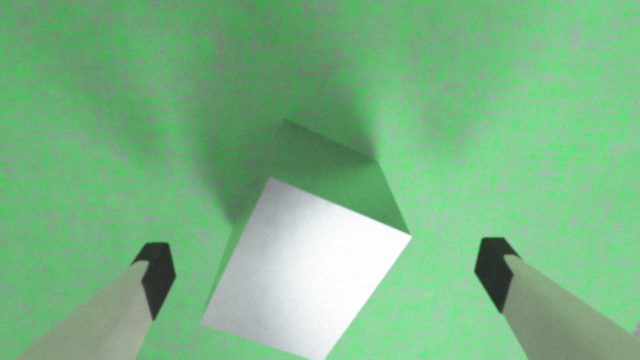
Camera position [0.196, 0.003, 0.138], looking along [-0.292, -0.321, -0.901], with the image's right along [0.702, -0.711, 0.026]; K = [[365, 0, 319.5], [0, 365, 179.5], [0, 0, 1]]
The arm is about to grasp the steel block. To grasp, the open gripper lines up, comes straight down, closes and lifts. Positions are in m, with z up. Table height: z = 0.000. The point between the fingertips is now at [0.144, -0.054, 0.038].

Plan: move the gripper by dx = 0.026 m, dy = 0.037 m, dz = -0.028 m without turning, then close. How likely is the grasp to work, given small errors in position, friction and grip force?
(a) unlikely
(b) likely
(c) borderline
a

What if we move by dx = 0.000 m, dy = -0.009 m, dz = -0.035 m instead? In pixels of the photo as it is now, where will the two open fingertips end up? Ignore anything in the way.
[217, 219] and [454, 216]
